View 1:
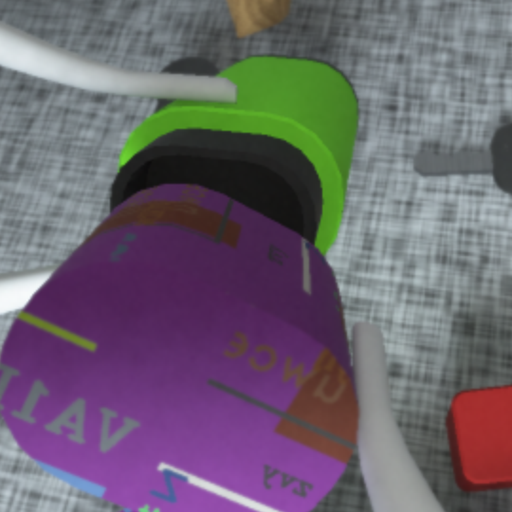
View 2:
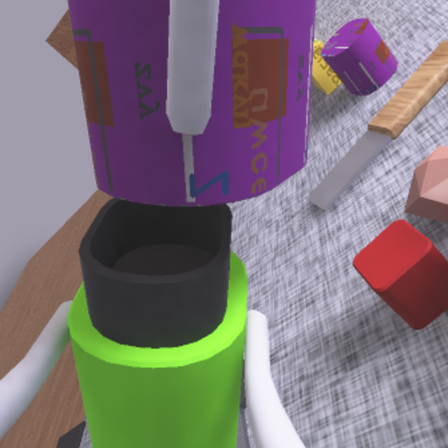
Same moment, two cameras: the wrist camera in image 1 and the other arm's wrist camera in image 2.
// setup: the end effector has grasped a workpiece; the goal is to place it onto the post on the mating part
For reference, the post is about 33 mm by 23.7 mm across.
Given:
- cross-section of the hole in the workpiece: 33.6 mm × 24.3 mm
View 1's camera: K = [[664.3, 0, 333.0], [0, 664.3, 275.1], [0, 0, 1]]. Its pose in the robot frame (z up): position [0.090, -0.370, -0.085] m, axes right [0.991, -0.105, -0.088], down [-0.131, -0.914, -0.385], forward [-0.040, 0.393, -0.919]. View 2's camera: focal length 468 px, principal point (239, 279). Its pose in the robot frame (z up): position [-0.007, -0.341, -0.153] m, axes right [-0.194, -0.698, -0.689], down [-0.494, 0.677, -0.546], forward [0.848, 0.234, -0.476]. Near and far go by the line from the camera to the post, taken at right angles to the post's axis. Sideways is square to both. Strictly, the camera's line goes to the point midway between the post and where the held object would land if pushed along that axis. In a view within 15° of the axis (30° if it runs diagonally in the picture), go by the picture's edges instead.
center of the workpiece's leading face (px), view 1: (216, 293)
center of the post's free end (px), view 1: (212, 222)
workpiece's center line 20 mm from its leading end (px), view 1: (198, 356)
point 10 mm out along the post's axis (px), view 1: (196, 246)
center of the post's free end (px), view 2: (161, 227)
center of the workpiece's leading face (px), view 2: (208, 169)
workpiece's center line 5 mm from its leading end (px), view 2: (206, 137)
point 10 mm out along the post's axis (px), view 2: (159, 171)
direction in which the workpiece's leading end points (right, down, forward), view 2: [0.01, 0.88, 0.47]
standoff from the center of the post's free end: 9.6 mm
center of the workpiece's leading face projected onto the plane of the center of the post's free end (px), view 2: (207, 222)
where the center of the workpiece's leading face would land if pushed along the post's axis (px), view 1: (230, 267)
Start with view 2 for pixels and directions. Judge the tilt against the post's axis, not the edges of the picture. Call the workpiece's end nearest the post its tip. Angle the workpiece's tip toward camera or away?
away
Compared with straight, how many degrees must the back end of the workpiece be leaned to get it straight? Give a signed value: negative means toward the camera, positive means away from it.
-7°
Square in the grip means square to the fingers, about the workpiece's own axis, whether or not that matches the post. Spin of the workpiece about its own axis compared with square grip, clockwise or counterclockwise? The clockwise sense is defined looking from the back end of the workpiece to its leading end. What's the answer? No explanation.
clockwise
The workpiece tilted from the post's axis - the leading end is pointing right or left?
right
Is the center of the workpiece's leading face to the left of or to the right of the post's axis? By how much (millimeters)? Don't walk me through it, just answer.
7.8 mm right
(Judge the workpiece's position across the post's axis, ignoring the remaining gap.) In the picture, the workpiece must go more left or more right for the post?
More left
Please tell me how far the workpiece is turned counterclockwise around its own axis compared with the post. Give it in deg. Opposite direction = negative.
-25
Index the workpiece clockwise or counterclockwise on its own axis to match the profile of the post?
counterclockwise
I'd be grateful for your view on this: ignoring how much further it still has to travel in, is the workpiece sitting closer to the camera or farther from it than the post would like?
farther
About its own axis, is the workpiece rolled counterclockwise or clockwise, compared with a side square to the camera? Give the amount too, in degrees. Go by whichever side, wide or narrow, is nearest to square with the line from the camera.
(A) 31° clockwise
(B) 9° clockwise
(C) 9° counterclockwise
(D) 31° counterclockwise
A
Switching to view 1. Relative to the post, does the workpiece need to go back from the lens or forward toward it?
Forward toward the lens, 5.3 mm.
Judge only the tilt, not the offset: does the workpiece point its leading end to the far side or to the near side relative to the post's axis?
far side
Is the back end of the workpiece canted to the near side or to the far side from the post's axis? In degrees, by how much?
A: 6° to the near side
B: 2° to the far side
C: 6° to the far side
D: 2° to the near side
A
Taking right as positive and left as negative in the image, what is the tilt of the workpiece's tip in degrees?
-4°
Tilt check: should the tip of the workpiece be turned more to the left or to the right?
right
